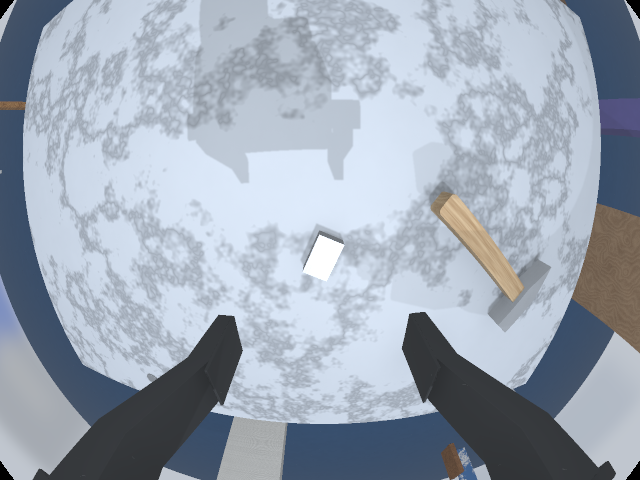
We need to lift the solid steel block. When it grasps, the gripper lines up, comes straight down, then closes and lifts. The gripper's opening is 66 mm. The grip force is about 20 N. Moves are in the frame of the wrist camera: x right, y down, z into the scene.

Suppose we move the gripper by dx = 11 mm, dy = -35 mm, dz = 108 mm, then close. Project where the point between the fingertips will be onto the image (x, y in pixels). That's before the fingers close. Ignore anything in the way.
(334, 242)

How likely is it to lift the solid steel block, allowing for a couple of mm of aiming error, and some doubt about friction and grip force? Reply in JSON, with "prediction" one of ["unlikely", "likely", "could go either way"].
{"prediction": "could go either way"}

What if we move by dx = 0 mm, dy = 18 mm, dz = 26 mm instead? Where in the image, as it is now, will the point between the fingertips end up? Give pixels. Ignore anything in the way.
(321, 348)

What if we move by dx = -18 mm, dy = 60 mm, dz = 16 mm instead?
(287, 421)
